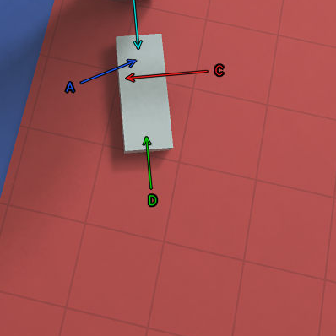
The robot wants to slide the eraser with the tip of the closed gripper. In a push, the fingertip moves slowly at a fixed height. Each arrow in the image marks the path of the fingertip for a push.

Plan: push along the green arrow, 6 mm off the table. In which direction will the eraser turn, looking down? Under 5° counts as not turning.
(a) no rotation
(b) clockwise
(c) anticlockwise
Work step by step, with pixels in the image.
The push goes from [151, 188] to [146, 137].
In the image, it goes mostly up.
The center of mass is at [142, 93].
The push's line passes through the center of mass.
Pushing up, through the center of mass, slides it with almost no turn.
Answer: a
